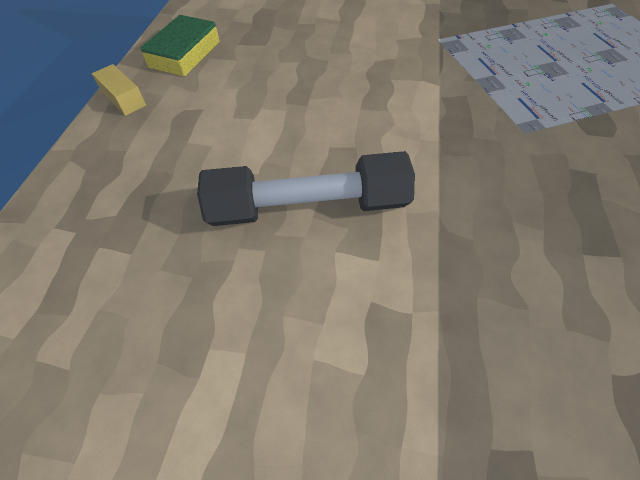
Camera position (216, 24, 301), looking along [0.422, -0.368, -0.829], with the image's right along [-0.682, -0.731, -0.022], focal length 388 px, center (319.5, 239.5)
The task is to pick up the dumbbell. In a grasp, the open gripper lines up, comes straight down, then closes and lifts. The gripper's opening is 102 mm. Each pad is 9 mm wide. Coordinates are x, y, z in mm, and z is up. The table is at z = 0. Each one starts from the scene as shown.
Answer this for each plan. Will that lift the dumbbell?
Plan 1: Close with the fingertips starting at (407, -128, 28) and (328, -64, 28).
No.
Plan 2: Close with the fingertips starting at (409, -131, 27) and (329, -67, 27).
No.
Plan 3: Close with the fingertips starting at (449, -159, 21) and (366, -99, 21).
Yes.
